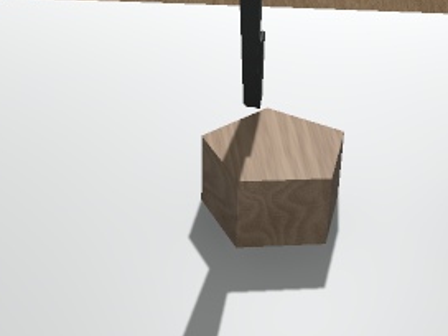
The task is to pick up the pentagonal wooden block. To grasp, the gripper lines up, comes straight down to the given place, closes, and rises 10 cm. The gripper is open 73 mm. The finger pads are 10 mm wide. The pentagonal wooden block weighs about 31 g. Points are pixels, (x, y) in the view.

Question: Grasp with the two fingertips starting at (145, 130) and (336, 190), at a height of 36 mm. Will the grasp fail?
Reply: Yes.
